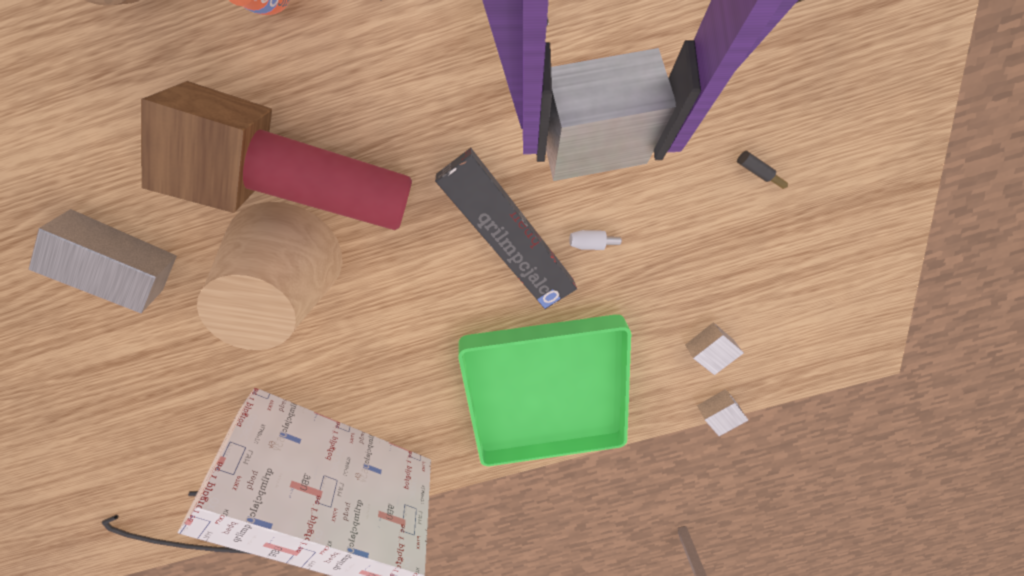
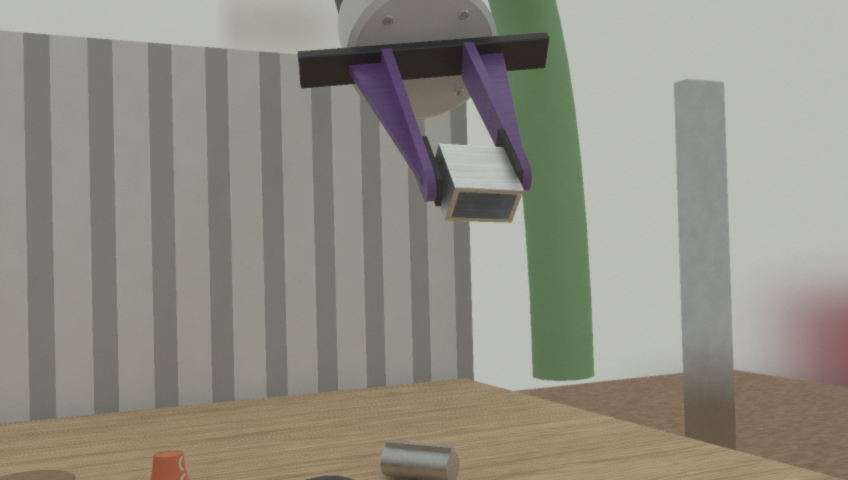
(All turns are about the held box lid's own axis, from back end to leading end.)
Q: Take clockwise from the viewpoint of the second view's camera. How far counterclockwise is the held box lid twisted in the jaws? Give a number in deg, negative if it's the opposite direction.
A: -10.7

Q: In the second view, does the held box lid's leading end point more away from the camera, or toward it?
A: Toward

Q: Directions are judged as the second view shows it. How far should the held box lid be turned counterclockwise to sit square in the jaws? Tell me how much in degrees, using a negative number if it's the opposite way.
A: 10.7
